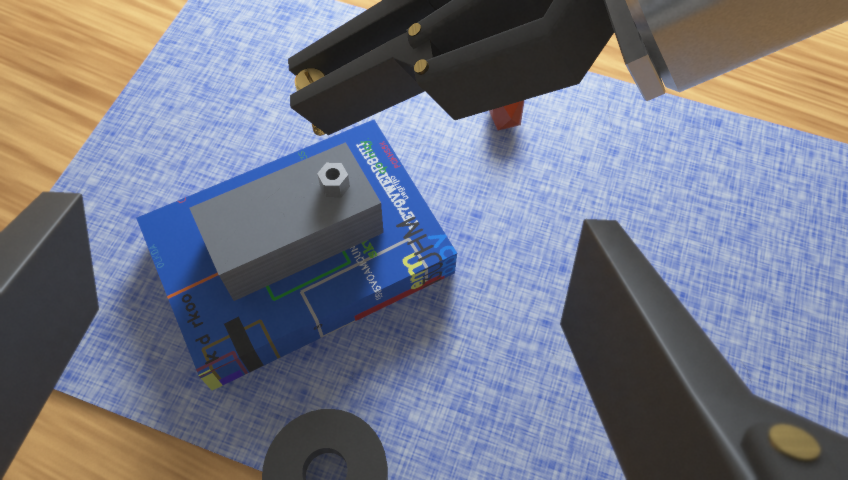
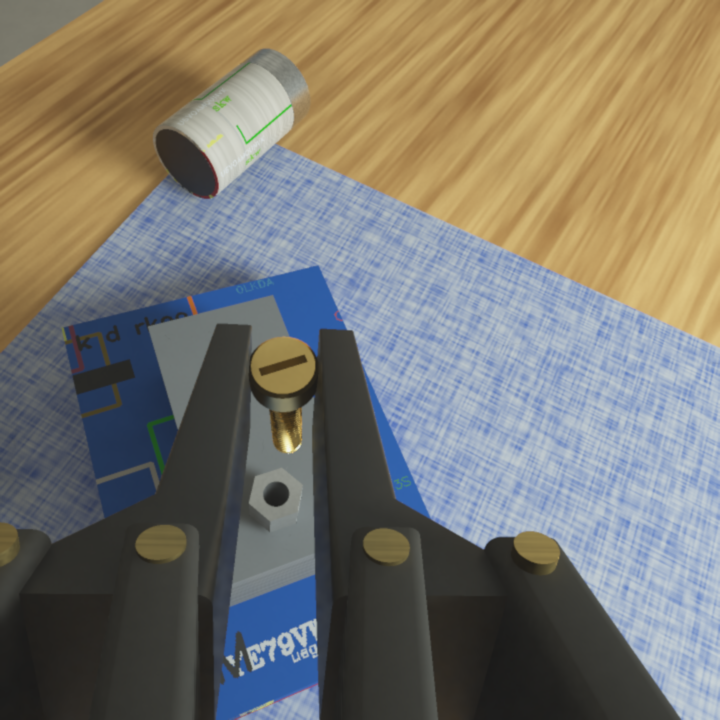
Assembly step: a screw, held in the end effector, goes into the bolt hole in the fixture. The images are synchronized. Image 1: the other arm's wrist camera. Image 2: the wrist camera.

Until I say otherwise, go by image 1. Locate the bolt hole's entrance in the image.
[332, 174]
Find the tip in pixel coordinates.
[320, 130]
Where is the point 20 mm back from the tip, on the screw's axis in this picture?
[314, 99]
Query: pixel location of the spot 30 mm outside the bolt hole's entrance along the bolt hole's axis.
[324, 132]
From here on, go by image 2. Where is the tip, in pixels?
[287, 440]
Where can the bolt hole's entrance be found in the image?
[276, 494]
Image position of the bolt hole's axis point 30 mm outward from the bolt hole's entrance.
[277, 446]
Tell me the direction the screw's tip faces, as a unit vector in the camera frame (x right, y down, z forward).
[-0.08, 0.49, 0.87]
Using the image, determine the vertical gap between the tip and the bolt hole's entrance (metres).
0.0292 m
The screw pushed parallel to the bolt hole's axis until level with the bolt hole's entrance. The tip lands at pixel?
[284, 487]
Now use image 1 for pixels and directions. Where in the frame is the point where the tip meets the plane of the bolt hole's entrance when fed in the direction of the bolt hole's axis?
[328, 171]
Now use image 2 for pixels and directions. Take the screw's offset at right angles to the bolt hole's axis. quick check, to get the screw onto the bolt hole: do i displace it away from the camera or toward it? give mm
toward the camera, 1.7 mm
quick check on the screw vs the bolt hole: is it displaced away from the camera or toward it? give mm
away from the camera, 1.7 mm
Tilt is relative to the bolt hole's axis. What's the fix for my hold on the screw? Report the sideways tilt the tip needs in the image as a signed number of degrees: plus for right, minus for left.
-3°
